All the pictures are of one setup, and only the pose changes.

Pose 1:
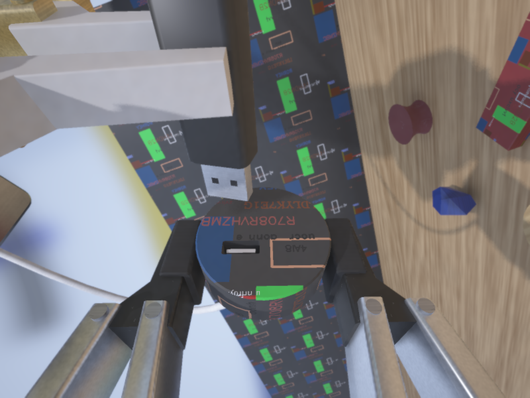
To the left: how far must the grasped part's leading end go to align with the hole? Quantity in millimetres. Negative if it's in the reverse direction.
-1
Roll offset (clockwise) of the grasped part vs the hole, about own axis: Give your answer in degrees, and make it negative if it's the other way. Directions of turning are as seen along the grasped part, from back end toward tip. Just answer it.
17
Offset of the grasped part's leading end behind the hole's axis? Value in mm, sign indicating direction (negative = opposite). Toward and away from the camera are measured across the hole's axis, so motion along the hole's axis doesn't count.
4
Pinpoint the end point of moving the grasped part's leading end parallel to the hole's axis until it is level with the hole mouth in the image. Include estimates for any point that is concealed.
(236, 238)

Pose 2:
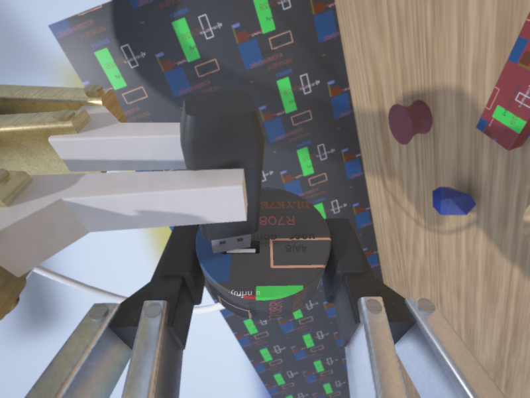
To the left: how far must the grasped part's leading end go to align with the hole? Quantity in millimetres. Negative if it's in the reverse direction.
-3
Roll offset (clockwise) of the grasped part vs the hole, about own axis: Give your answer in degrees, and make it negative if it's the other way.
-12
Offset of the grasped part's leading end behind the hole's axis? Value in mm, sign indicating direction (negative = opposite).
0
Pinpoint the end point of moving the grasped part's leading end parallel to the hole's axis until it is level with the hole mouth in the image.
(232, 249)

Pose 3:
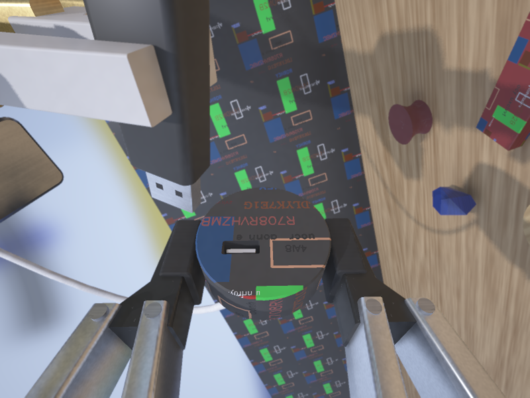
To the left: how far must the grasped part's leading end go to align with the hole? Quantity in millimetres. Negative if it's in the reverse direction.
-15
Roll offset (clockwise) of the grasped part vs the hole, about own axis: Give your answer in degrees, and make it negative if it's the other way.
21
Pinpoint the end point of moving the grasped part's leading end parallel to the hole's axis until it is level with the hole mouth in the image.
(195, 250)

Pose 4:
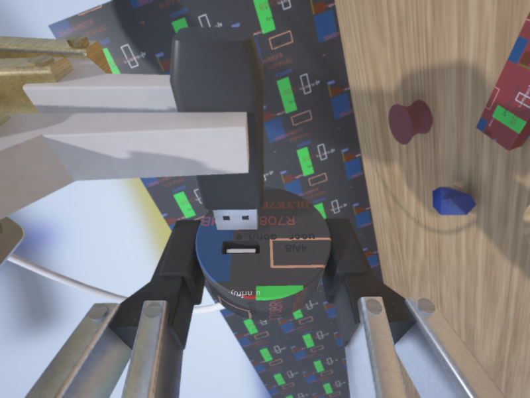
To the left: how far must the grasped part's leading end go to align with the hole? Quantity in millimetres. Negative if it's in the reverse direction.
0
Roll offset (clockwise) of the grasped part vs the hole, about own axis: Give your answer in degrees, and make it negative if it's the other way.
0
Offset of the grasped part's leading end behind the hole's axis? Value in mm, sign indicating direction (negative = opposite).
0
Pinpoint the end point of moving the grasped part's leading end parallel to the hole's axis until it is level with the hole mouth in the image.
(240, 247)

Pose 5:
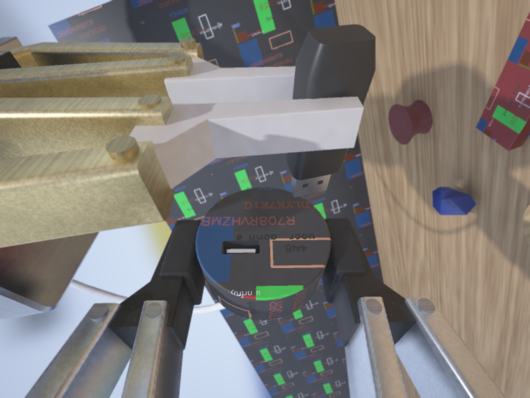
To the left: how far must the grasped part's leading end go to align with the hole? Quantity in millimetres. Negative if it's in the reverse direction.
22
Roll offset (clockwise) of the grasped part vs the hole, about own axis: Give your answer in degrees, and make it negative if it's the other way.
-14
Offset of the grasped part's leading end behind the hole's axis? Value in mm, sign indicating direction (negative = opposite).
19
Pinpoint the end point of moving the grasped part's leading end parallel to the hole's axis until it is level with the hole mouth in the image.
(304, 208)
